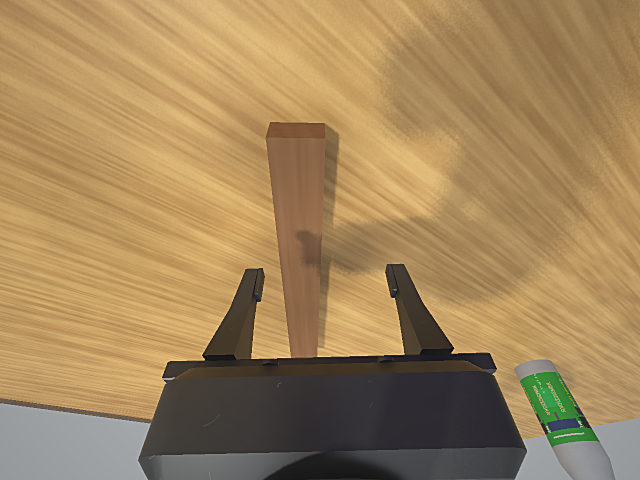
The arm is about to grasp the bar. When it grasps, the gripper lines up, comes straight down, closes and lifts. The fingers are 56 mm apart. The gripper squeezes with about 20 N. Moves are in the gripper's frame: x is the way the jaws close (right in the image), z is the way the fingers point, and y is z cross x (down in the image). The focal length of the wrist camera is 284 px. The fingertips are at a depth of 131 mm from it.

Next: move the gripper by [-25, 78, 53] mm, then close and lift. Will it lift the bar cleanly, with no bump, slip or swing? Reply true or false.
true

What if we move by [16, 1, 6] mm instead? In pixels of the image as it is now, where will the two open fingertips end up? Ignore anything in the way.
[298, 261] and [415, 258]

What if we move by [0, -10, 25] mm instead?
[267, 220] and [379, 217]

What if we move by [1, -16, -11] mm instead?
[255, 267] and [398, 263]

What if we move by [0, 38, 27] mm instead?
[279, 276] and [370, 273]
